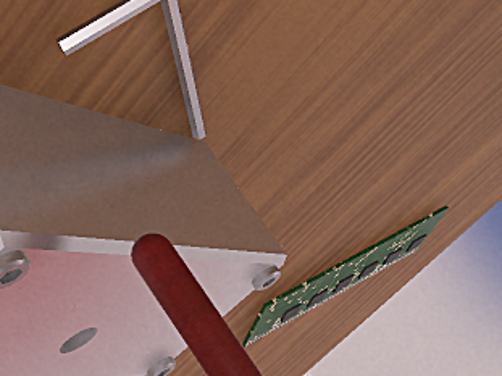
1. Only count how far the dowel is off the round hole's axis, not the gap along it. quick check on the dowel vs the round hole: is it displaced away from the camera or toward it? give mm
toward the camera, 36.5 mm
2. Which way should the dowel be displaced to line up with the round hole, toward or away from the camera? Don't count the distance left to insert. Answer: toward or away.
away
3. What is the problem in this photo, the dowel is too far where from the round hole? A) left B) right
B
